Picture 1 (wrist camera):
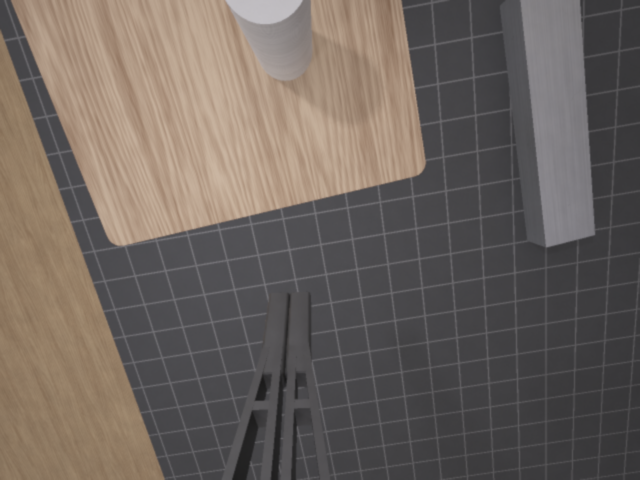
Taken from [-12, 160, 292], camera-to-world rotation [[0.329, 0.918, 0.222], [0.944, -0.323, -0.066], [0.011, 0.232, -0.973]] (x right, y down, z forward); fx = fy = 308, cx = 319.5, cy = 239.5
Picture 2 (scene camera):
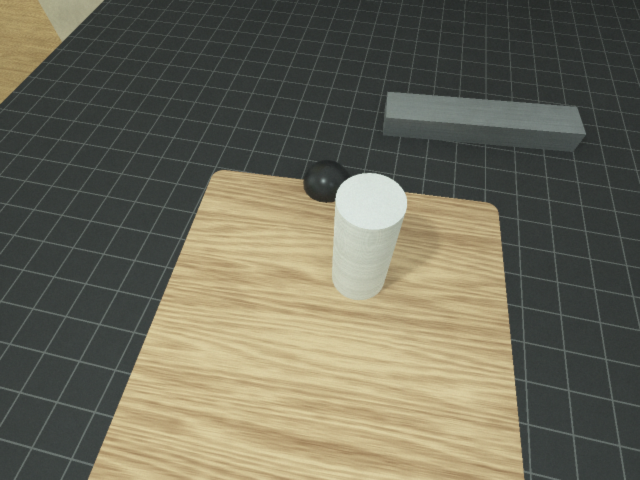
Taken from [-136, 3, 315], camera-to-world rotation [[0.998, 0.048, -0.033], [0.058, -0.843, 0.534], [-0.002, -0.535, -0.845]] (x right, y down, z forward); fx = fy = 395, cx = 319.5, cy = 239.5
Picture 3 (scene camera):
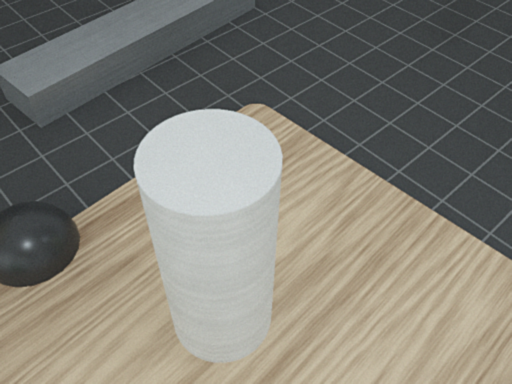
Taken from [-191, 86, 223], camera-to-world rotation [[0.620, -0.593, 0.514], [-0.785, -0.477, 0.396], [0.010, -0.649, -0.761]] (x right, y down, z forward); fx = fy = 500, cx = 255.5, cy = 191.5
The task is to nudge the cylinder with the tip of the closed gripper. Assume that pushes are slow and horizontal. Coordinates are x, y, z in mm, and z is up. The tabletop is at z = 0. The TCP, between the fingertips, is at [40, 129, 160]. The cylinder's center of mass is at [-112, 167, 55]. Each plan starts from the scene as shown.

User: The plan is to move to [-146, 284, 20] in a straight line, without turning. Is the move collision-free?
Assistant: No

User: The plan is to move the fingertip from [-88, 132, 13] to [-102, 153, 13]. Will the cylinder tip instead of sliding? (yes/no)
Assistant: no

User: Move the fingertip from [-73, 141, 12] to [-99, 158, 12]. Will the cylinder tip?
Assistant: No.

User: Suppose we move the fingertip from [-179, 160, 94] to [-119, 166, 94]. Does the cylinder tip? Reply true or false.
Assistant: true

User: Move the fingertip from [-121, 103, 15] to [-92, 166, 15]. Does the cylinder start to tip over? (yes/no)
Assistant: no

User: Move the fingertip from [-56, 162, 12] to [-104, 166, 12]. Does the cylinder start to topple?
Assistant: No

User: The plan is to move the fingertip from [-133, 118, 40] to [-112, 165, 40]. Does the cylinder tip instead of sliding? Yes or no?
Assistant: No
